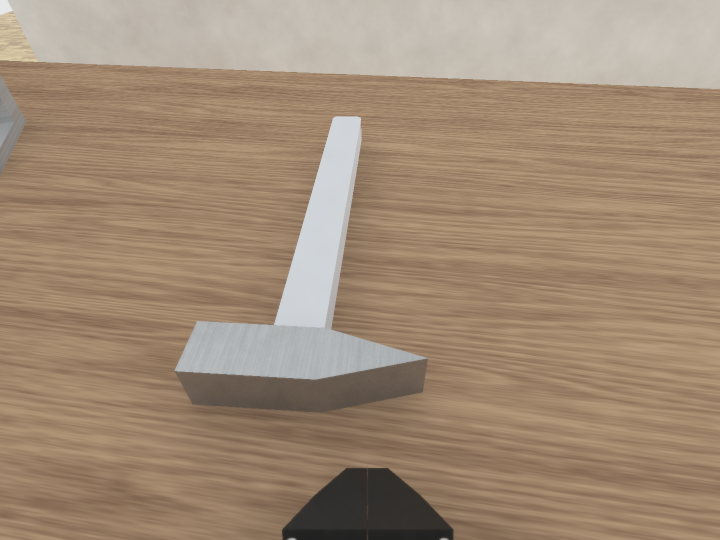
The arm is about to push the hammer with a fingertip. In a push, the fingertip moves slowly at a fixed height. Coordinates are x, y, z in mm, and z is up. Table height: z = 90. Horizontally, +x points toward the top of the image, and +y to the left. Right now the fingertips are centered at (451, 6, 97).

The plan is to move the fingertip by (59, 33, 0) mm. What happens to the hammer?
It slides along with almost no turn.

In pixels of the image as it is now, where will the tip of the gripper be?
(289, 341)

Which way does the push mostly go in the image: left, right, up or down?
up
